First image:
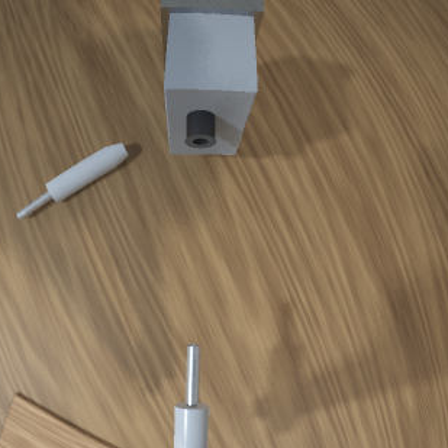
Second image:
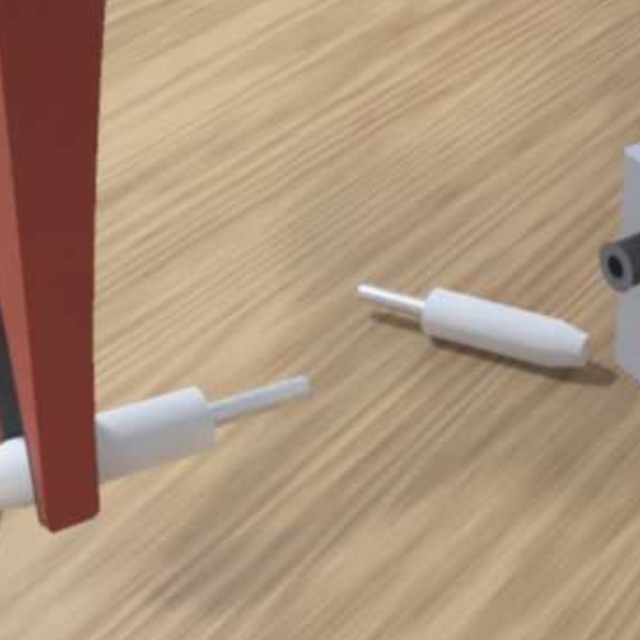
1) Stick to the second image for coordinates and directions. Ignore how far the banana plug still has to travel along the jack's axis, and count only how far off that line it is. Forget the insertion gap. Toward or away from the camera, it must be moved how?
Toward the camera
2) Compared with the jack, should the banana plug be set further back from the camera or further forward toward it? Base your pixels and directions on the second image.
Further forward
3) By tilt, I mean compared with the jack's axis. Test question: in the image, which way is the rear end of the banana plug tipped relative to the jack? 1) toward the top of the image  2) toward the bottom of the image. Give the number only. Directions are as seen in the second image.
1
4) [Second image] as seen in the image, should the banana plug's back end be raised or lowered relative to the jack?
it should be lowered.
